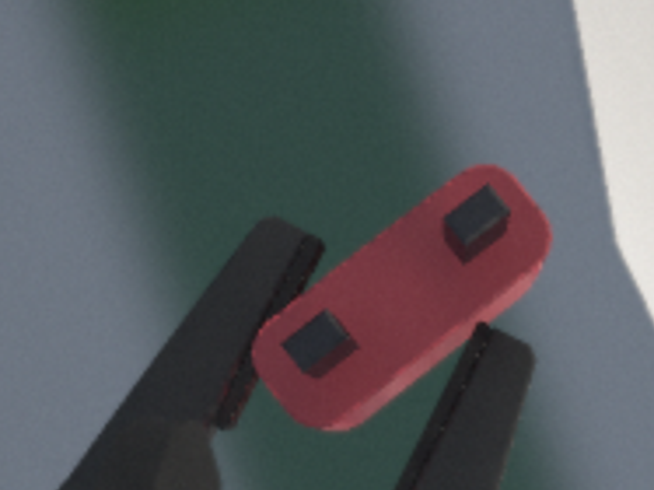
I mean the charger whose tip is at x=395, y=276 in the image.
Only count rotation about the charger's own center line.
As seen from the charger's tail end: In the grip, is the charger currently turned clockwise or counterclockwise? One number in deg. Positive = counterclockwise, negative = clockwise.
25
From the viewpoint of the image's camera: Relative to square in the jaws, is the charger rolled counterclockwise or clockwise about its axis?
Clockwise
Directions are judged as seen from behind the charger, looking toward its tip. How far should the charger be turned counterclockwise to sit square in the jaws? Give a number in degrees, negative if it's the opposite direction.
-25
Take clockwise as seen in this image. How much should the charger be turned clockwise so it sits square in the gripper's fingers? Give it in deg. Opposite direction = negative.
-25
